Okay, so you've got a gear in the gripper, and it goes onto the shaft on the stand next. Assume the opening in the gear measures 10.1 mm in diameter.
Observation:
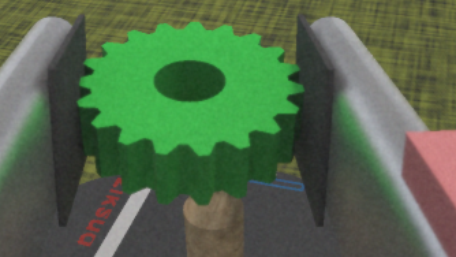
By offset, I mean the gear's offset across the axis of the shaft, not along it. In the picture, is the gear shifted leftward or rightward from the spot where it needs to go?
It's shifted leftward.
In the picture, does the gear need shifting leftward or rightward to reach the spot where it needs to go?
It needs shifting rightward.
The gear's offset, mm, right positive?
-3 mm
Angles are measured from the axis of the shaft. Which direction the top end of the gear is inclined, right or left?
It is inclined to the right.
